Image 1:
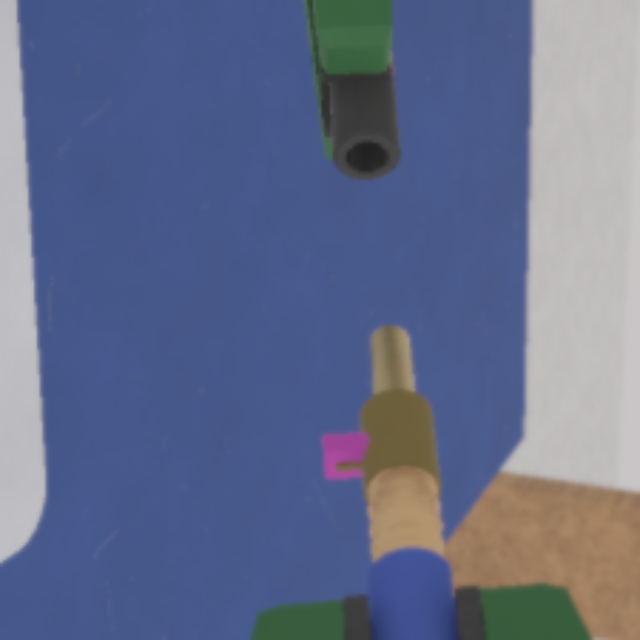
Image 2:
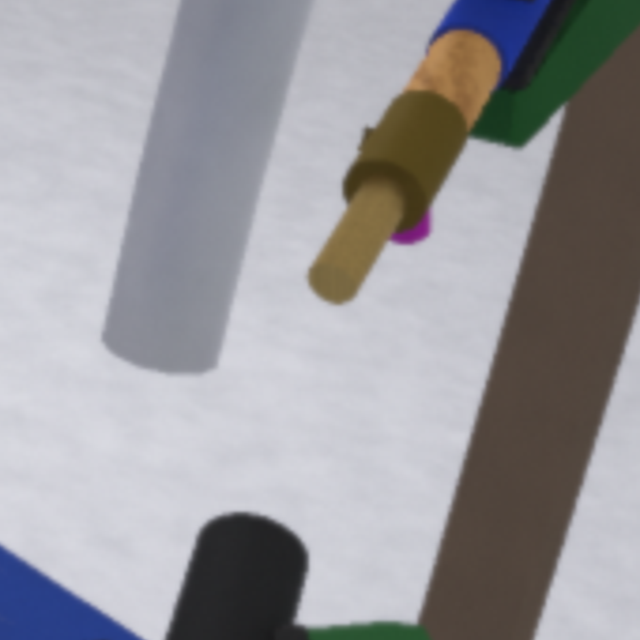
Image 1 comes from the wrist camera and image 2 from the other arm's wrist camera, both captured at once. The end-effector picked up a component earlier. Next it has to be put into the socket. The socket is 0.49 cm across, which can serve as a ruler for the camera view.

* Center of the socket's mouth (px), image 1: [367, 157]
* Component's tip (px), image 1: [389, 340]
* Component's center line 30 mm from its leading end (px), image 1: [407, 546]
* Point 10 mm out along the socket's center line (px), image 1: [371, 219]
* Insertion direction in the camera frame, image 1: [-0.04, -0.78, 0.62]
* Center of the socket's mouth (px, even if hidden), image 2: [253, 549]
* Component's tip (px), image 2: [331, 284]
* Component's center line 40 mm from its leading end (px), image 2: [488, 24]
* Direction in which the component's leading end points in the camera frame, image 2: [-0.44, 0.61, -0.66]
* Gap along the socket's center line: 28.4 mm
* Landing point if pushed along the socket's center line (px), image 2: [258, 540]
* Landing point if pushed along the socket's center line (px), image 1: [375, 155]
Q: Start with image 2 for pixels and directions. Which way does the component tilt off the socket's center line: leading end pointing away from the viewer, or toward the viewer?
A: Away
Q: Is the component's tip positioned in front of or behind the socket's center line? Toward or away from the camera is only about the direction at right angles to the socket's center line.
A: In front
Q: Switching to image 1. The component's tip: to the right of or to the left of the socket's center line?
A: Right
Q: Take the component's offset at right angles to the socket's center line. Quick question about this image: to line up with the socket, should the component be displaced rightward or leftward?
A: It should be displaced leftward.
